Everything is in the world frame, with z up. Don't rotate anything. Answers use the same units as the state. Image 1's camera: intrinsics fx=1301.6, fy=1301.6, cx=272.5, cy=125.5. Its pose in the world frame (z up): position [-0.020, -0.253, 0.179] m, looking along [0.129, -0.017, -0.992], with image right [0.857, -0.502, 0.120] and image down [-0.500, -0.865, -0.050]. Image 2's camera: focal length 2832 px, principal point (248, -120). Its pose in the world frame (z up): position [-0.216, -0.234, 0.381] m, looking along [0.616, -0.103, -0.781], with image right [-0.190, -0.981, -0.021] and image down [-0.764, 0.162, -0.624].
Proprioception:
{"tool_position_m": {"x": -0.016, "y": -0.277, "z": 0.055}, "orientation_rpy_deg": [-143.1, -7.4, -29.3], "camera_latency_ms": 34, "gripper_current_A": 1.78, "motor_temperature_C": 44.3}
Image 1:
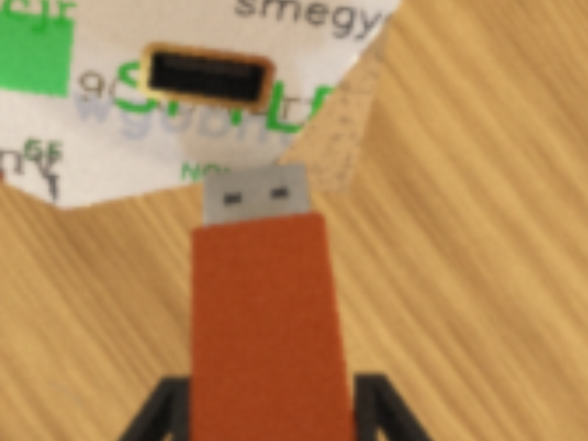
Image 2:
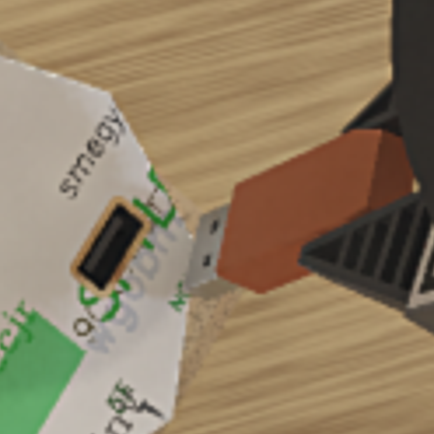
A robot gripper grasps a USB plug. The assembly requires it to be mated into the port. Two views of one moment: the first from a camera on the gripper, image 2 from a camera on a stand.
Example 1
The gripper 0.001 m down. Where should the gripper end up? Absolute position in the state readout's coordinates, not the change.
{"x": -0.016, "y": -0.277, "z": 0.054}

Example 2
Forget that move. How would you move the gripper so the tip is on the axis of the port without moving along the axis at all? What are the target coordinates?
{"x": -0.016, "y": -0.264, "z": 0.063}

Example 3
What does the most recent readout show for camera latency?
34 ms
